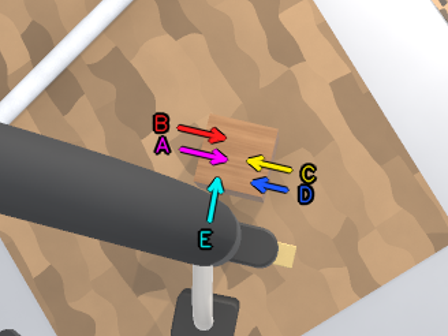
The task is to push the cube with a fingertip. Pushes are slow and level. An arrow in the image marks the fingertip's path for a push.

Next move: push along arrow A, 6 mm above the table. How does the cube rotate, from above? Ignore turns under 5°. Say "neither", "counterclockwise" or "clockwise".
neither
